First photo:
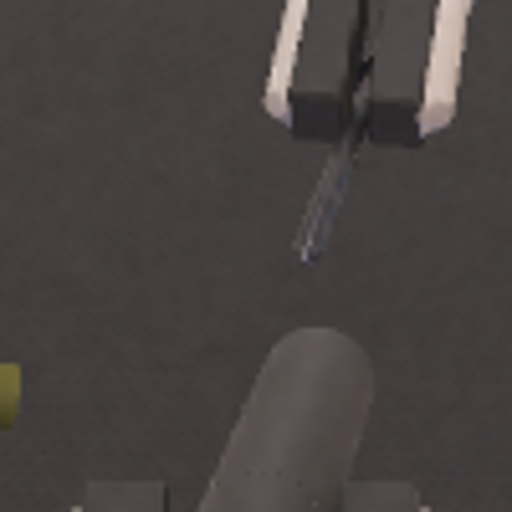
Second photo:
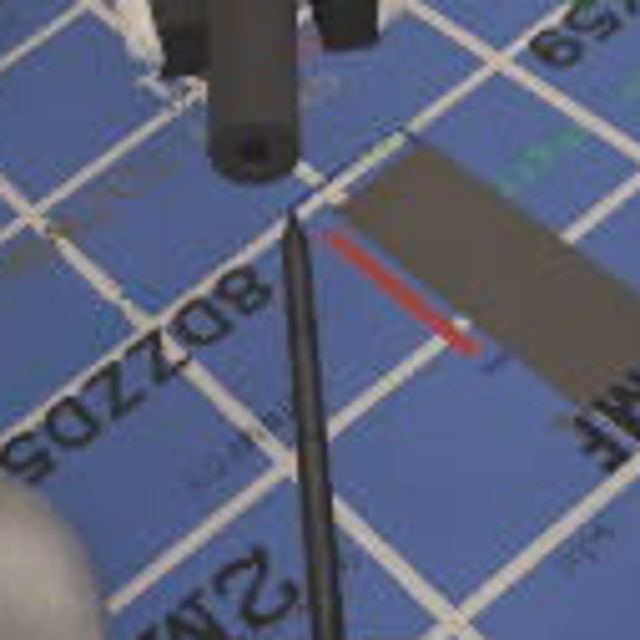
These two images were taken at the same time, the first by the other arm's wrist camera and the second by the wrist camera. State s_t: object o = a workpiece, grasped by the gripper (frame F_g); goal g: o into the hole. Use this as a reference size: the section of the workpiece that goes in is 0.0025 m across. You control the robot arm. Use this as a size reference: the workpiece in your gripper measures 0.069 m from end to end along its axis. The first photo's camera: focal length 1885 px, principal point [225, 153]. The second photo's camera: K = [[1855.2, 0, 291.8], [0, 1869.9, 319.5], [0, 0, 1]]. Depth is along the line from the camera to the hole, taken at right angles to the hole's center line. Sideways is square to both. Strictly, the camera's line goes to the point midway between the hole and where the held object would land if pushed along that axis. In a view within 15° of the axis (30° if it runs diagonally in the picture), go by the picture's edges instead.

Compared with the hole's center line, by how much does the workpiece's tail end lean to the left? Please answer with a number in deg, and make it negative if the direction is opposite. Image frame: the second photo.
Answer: -2

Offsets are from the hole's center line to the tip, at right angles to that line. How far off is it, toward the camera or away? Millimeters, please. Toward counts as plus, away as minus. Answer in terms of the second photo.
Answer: +4.9 mm

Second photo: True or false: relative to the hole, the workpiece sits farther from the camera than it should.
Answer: False

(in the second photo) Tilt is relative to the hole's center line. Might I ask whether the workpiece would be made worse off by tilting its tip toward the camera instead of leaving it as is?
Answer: Yes

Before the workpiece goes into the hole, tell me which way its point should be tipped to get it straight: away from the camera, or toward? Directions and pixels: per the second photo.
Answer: Away

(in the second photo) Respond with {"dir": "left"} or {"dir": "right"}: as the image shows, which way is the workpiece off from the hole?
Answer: {"dir": "right"}
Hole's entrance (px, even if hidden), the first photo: [319, 376]
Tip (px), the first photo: [302, 262]
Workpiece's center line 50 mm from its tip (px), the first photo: [360, 116]
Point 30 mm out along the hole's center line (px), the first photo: [369, 244]
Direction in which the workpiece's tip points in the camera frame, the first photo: [-0.16, 0.26, -0.95]
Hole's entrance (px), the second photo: [254, 154]
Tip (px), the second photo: [292, 209]
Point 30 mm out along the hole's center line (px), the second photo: [257, 414]
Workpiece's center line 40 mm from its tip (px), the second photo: [326, 625]
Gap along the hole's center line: 11.9 mm
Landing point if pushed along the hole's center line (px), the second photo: [289, 114]
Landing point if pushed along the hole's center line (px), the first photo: [278, 316]
